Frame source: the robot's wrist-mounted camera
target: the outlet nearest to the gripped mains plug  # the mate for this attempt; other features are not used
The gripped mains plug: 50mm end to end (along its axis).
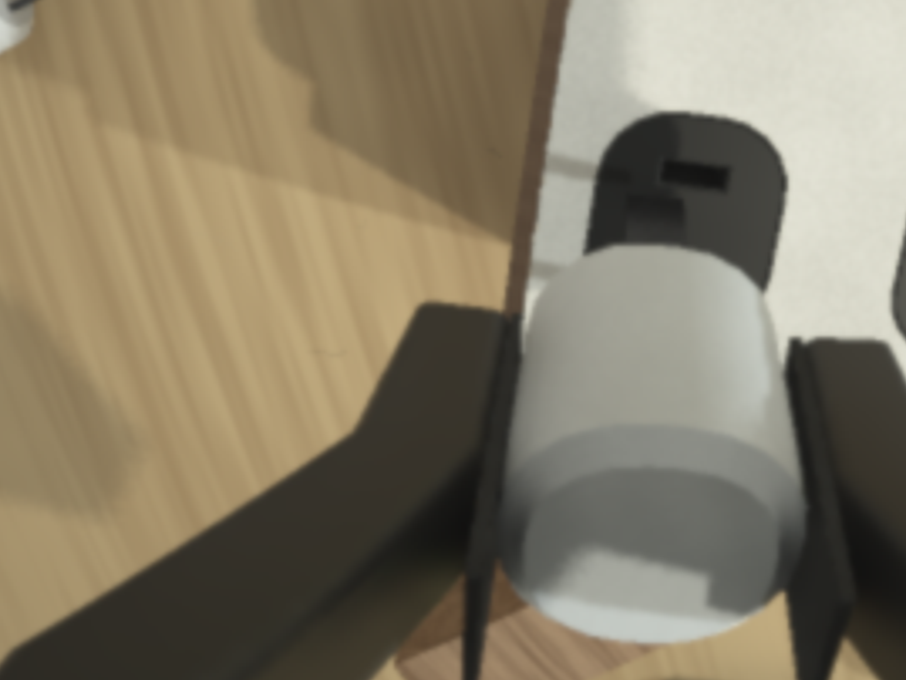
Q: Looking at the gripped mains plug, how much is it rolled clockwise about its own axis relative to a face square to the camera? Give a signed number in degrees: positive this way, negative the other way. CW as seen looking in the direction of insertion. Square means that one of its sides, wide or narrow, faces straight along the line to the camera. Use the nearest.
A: 7
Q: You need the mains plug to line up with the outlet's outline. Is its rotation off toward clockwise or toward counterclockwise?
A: It's off toward counterclockwise.
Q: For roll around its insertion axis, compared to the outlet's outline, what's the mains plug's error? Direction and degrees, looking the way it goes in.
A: Counterclockwise 3°
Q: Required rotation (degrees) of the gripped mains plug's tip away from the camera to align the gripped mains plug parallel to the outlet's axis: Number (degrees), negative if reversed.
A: 8
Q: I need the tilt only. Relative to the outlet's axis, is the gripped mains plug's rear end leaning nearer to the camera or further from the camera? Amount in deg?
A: further, 8°
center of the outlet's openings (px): (684, 227)
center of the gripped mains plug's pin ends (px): (648, 250)
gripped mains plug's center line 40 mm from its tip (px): (649, 482)
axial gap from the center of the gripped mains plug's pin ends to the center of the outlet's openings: 2.7 mm
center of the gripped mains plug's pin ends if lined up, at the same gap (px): (686, 235)
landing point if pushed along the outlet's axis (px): (647, 241)
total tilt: 9°
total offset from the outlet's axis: 4.6 mm
